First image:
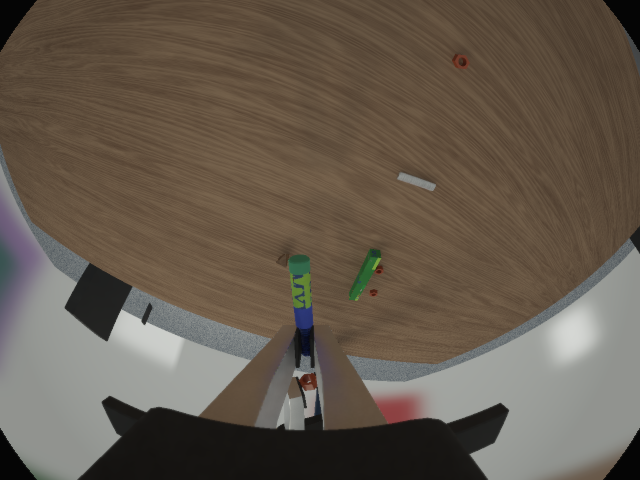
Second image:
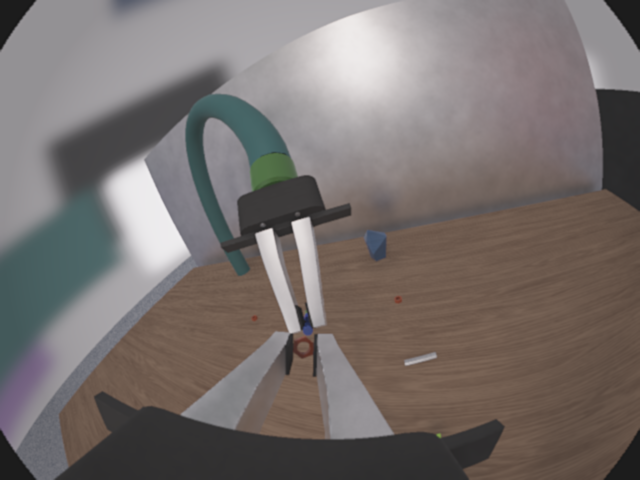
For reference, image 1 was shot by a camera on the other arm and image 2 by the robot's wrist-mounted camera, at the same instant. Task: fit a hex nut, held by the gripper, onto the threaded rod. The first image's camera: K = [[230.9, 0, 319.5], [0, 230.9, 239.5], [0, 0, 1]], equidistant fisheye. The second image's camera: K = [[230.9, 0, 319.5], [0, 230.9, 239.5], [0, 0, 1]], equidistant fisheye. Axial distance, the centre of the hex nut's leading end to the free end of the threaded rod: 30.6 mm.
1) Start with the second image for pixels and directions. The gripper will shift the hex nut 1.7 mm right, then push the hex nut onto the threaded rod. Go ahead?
No. Tilt the hex nut's back end 7.0° left and 14.4° away from the camera, pivoting on its leading end. Then make that move, and guide it straight on.
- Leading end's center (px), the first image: (307, 378)
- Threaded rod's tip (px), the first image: (307, 352)
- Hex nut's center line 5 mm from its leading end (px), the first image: (309, 383)
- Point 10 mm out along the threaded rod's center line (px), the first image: (308, 361)
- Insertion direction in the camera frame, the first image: [-0.03, -0.94, -0.34]
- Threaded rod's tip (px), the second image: (307, 331)
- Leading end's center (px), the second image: (302, 346)
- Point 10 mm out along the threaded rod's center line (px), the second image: (307, 335)
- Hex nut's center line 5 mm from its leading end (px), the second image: (303, 347)
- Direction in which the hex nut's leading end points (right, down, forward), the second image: [-0.16, 0.28, 0.95]
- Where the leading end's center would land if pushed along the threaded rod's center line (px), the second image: (305, 331)
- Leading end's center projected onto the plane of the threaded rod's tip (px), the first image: (304, 353)
